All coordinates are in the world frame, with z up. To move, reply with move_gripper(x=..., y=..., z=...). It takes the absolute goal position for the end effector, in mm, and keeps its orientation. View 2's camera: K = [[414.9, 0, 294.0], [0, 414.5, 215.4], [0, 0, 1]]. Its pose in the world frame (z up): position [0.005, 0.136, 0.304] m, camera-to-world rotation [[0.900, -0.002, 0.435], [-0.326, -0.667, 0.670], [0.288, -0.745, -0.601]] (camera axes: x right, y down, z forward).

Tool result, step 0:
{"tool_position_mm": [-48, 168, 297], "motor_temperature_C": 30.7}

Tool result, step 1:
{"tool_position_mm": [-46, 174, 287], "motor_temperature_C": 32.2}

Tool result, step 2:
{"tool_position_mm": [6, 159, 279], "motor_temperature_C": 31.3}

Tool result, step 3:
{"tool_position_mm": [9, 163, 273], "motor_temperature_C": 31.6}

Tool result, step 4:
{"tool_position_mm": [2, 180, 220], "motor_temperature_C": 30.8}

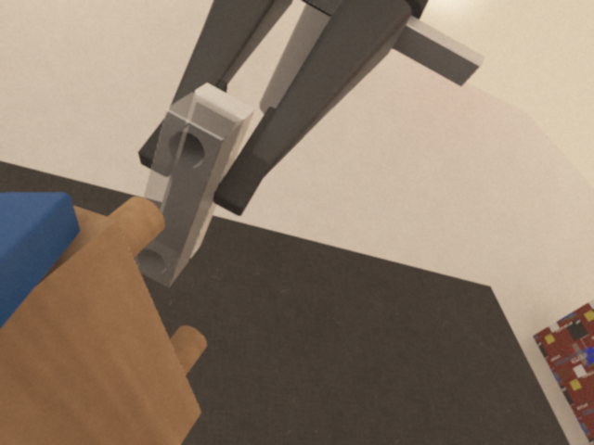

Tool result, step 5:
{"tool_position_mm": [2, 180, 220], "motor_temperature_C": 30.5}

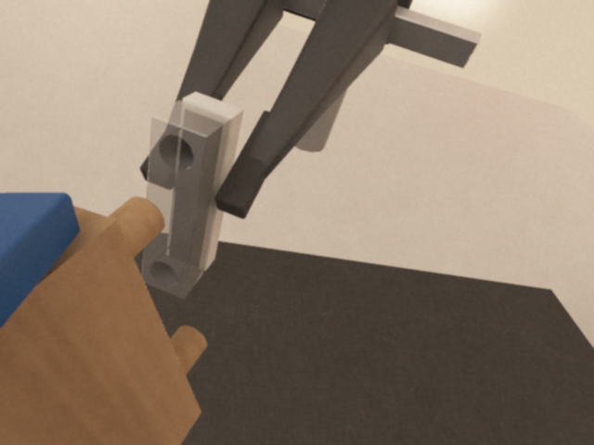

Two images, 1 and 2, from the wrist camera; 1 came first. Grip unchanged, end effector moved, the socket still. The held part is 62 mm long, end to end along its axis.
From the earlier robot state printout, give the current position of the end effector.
[2, 180, 220]

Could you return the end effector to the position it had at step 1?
move_gripper(x=-46, y=174, z=287)
